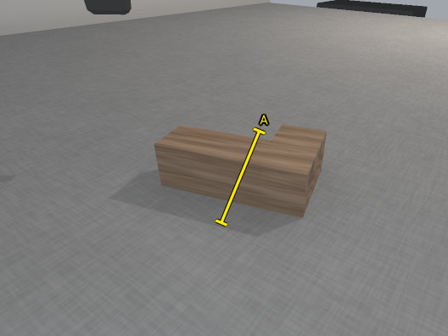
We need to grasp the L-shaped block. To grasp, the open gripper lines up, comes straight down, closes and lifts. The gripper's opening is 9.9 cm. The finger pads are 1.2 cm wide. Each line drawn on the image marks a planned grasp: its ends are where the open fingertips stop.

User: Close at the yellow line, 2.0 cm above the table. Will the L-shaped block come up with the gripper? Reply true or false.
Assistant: true
